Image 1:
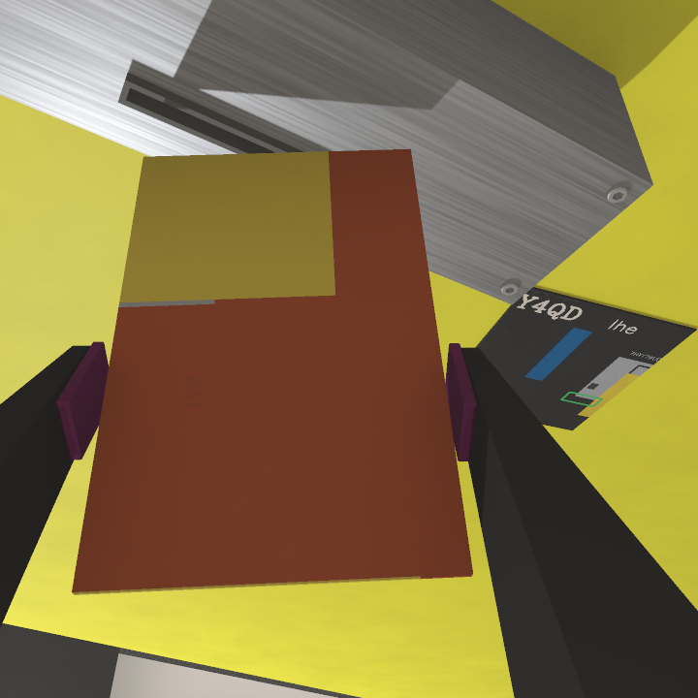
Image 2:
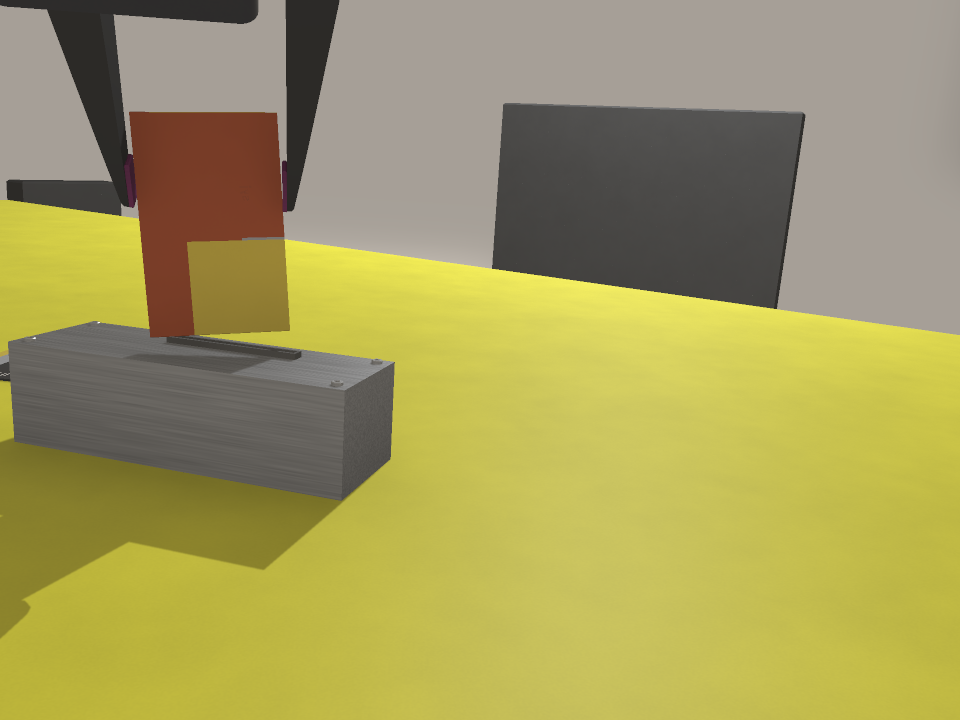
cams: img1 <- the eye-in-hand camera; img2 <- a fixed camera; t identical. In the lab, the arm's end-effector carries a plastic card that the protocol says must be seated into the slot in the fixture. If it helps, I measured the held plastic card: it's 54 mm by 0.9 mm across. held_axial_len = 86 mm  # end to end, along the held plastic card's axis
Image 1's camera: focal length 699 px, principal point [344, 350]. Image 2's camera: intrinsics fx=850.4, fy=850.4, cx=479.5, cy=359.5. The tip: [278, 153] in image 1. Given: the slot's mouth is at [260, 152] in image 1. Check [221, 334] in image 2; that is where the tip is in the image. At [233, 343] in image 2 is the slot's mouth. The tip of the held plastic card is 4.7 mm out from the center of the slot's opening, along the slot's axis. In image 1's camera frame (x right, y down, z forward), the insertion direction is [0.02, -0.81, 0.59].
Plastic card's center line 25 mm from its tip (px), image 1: [277, 246]
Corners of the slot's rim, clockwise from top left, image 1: [129, 87], [378, 198], [371, 207], [125, 100]
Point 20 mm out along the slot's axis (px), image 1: [250, 218]
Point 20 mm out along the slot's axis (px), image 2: [233, 295]
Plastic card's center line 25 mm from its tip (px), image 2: [216, 271]
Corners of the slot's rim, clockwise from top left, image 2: [171, 336], [175, 334], [297, 351], [293, 352]
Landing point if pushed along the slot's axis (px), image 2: [221, 345]
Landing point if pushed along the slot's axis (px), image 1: [279, 139]
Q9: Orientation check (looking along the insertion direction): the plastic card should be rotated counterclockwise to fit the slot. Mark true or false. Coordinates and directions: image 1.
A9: False
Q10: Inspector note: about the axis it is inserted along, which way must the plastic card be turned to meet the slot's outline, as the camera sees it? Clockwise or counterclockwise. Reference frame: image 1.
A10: clockwise
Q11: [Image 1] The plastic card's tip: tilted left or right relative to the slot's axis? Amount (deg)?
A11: 4° left
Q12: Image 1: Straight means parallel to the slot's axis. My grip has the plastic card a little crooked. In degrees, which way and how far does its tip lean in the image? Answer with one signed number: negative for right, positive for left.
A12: 4°
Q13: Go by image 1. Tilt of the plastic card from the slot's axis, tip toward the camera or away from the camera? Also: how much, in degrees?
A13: 2° toward
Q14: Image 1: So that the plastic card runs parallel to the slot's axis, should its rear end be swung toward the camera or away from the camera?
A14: Toward
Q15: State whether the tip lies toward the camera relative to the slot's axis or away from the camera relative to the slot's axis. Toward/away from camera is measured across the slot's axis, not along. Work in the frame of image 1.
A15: Toward
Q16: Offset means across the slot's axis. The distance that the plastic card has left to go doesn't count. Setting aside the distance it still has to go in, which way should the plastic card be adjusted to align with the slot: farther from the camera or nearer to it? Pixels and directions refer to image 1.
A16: Farther
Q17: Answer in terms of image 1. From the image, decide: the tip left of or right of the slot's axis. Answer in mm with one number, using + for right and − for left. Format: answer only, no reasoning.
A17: 4
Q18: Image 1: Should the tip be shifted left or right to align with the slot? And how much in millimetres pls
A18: 4 mm left
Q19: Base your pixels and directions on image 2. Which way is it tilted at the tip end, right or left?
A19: right
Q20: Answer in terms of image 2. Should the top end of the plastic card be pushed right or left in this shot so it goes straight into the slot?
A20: Right.
